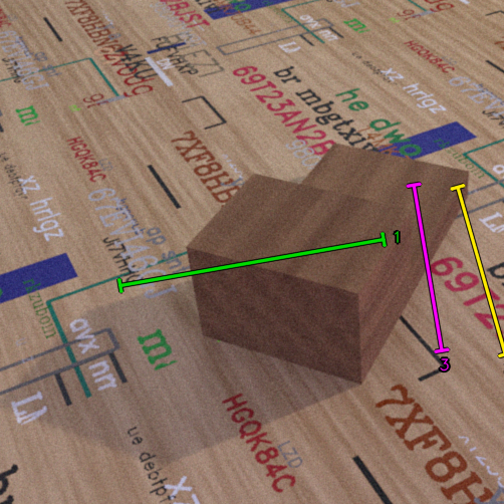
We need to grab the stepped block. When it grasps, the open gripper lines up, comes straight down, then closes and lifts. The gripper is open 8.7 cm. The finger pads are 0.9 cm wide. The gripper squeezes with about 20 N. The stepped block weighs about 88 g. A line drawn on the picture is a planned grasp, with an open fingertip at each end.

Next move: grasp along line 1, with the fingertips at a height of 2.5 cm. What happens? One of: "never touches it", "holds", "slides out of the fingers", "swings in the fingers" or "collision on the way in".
collision on the way in
